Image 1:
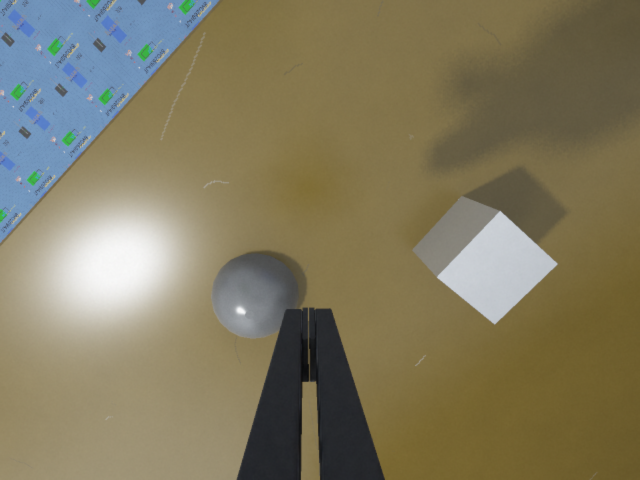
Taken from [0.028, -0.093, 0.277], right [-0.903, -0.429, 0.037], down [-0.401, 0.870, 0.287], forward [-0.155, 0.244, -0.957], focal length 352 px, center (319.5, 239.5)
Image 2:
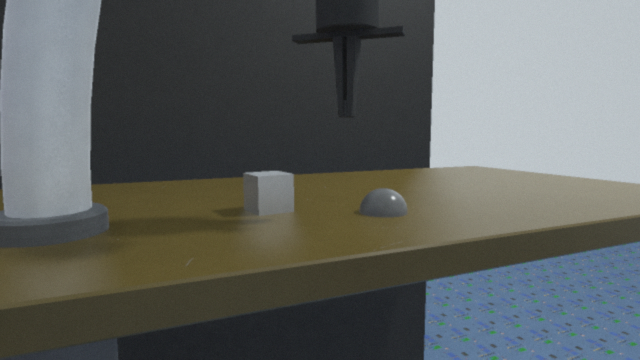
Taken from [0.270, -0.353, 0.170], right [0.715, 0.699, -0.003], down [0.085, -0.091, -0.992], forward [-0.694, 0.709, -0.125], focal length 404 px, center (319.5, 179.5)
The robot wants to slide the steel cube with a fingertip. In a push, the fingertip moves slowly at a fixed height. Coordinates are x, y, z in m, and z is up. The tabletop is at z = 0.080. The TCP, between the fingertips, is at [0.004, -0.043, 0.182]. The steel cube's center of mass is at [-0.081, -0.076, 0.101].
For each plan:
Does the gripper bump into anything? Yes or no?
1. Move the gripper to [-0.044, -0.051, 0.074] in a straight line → Yes
